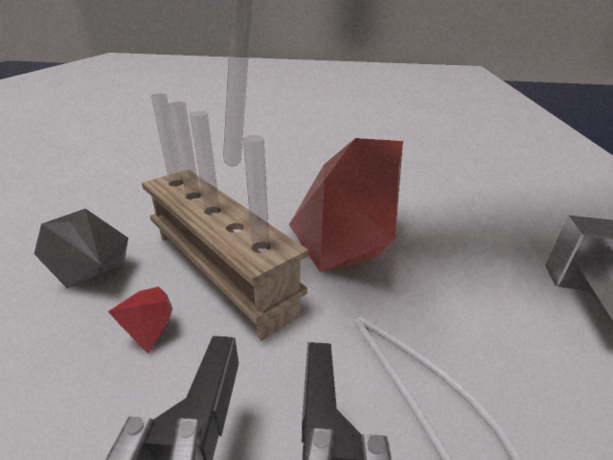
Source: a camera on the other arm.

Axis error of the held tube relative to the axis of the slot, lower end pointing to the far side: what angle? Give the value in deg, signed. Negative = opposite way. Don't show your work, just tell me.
-13

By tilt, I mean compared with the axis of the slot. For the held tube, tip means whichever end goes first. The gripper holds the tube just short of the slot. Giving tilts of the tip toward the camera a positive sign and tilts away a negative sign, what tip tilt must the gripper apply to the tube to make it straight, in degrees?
-13°

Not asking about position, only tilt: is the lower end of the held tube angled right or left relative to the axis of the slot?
left
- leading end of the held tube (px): (231, 166)
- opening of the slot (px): (235, 227)
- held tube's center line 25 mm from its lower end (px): (235, 112)
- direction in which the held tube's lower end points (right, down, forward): [-0.13, 0.94, 0.32]
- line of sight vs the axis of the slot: 58°

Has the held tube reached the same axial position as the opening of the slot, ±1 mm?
no
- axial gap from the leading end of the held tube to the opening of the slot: 35 mm
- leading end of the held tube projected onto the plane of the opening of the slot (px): (238, 227)
